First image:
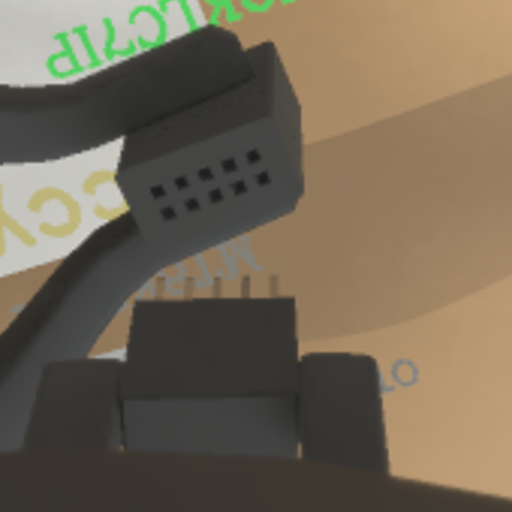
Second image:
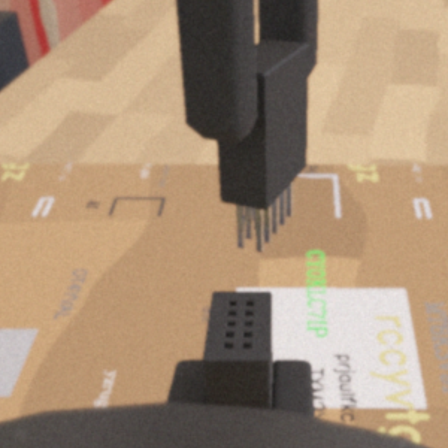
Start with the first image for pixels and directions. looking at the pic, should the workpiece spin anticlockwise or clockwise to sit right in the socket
anticlockwise
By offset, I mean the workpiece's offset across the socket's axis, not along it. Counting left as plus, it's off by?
-1.7 mm
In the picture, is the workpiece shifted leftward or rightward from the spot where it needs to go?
It's shifted rightward.
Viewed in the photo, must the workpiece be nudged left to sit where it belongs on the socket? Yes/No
Yes
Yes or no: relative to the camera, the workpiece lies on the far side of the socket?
Yes
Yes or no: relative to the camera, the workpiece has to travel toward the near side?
Yes
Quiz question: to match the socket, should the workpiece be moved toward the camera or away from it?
Toward it
